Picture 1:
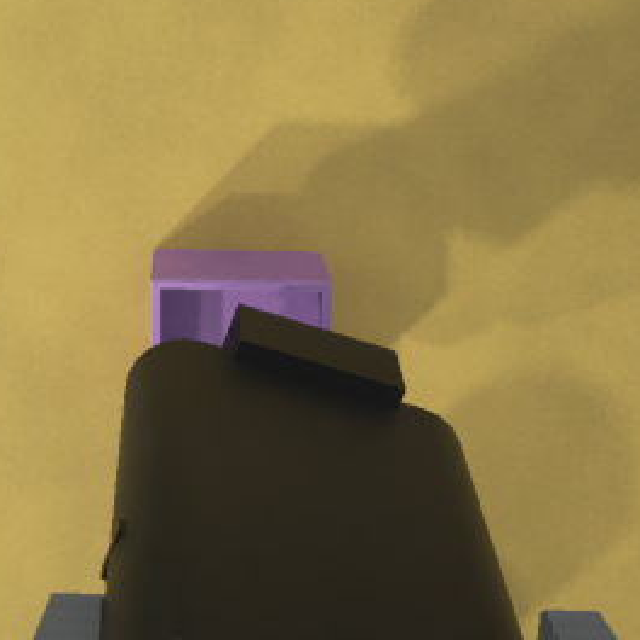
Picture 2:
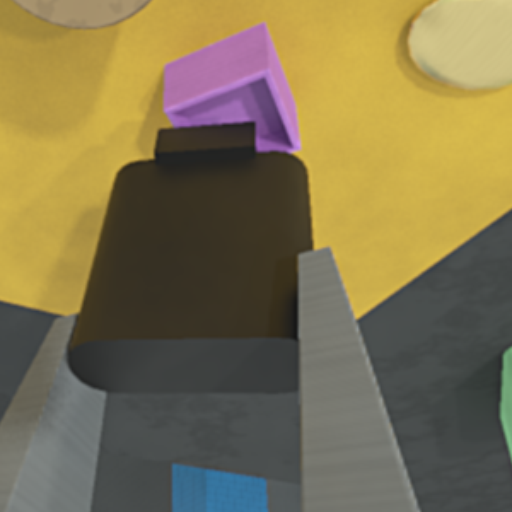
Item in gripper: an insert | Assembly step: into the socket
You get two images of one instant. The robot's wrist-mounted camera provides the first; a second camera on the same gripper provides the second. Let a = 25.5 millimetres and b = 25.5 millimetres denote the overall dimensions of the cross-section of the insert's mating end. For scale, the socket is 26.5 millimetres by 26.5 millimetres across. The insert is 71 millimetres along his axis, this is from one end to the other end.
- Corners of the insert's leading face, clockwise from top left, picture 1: (240, 303), (389, 348), (336, 475), (191, 432)
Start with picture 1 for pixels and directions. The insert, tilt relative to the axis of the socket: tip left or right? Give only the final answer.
Right
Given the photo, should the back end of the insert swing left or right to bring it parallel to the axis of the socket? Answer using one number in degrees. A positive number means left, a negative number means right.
-2
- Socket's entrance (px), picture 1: (239, 368)
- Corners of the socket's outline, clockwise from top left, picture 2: (171, 113), (265, 76), (294, 148), (208, 176)
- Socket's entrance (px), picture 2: (234, 131)
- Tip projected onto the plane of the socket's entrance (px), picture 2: (209, 139)
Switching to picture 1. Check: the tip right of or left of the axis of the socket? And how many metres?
Right, 0.0073 m
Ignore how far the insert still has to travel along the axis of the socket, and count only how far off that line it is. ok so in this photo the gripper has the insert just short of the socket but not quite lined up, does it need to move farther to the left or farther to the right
farther to the left
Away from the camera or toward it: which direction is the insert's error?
Away from the camera.
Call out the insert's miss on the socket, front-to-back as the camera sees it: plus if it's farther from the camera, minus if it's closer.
+1.3 mm
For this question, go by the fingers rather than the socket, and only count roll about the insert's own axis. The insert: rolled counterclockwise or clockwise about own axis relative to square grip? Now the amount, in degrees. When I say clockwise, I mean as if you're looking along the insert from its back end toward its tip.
Clockwise, 17°
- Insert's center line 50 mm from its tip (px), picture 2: (198, 293)
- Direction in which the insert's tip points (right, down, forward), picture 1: [0.05, -0.29, 0.96]
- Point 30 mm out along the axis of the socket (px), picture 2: (238, 213)
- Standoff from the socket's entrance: 0.0095 m
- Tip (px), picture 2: (210, 164)
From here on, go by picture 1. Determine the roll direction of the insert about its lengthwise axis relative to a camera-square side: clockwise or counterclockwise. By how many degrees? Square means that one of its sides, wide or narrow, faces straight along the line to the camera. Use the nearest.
Clockwise, 25°
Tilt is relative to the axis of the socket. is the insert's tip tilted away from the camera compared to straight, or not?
no
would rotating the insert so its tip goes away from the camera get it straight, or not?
yes
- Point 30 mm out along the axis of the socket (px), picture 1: (247, 441)
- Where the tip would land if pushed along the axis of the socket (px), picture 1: (285, 370)
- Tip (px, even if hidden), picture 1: (289, 391)
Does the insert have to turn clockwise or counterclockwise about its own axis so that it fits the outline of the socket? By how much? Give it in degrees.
Counterclockwise, 17°
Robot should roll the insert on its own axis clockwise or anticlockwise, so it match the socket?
anticlockwise
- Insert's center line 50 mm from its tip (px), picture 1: (315, 614)
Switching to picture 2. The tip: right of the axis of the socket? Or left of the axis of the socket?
Left
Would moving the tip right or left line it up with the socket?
Right
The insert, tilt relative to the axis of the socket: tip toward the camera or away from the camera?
Away
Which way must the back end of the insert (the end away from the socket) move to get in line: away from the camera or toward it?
Away from the camera
